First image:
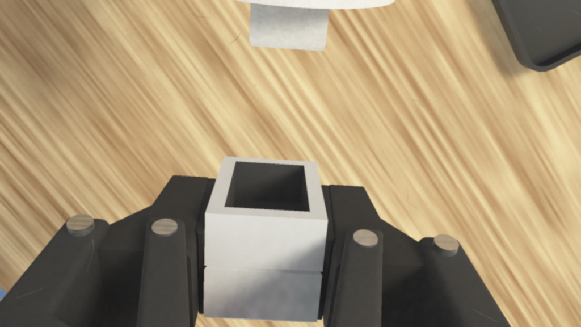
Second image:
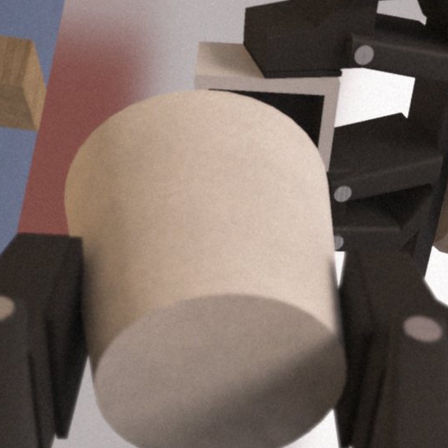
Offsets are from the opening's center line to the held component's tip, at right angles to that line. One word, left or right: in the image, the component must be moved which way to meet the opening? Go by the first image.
left

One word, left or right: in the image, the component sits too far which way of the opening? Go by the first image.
right

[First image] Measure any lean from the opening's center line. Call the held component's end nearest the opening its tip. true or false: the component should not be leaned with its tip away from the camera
true

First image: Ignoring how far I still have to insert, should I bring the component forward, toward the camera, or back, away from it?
I should bring it forward.

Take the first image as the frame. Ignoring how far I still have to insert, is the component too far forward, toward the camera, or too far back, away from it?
It's too far back.
